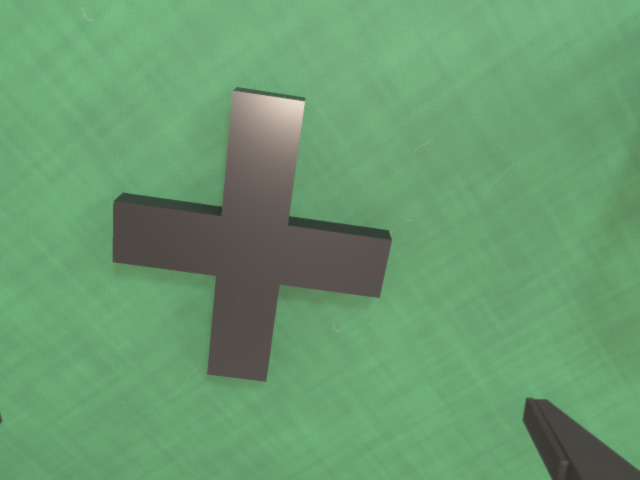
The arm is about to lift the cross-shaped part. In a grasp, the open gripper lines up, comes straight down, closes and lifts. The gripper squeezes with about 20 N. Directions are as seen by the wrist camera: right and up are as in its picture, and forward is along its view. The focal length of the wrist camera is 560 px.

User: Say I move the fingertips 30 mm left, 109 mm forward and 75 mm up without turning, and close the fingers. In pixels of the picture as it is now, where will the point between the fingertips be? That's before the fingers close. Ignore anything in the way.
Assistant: (211, 115)

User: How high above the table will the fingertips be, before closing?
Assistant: 3 mm

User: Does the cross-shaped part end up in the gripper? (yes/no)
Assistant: yes
